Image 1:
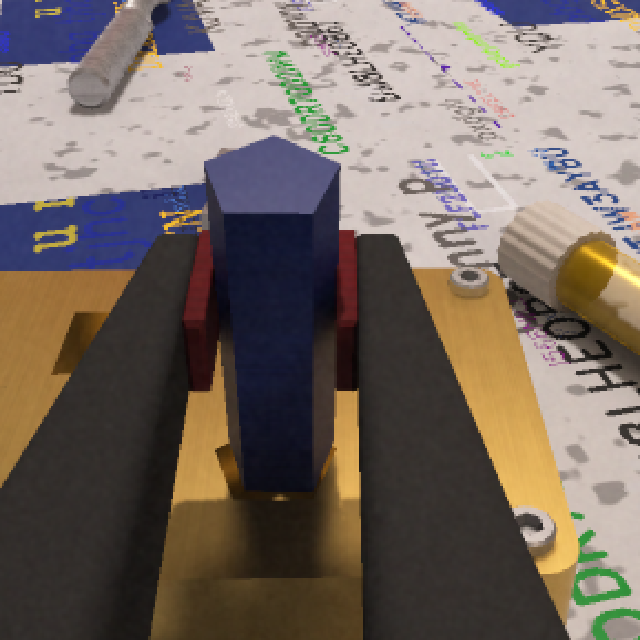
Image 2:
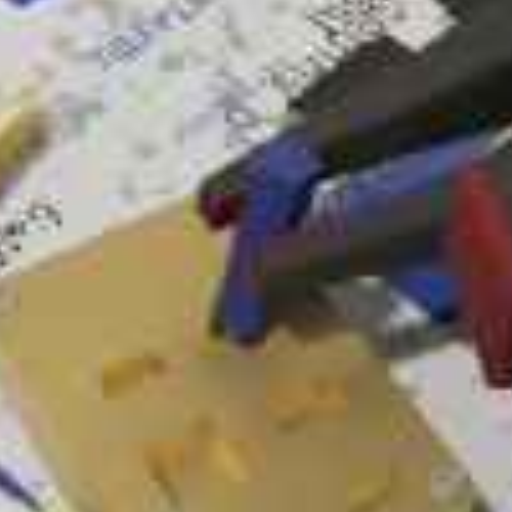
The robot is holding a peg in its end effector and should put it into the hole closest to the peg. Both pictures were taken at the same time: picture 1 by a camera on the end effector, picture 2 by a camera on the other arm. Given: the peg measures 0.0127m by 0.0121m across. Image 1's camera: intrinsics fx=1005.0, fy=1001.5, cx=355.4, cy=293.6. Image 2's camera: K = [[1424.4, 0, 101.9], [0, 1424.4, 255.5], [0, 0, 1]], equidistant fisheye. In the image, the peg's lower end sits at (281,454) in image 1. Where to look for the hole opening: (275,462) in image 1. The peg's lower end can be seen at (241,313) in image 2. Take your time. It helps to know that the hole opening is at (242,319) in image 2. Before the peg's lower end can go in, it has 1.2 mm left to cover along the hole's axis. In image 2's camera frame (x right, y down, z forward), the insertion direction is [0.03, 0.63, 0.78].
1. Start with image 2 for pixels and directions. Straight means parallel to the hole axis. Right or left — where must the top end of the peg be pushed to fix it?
It must be pushed to the left.
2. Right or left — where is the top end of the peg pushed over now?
It is pushed over to the right.
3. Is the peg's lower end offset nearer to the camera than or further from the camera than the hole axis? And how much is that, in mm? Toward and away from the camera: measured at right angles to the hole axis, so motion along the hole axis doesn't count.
1 mm further
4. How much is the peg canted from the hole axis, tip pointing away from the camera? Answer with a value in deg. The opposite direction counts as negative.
-7
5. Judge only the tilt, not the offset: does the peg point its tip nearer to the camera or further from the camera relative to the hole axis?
Nearer
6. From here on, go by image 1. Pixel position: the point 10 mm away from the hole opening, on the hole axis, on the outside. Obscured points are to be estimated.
(272,396)
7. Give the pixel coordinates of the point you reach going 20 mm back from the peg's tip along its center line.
(276,336)
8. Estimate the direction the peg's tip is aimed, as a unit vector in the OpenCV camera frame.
[-0.03, 0.73, 0.68]
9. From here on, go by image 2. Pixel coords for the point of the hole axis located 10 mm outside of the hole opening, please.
(245,288)
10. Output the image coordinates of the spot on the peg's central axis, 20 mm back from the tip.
(262,242)
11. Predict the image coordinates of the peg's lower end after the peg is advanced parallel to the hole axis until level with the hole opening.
(240,317)
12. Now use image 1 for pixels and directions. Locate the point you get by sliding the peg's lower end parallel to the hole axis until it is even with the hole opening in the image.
(281,462)
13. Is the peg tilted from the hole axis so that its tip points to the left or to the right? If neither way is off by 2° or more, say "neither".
neither
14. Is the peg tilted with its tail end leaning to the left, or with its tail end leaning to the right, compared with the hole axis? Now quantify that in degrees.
0°
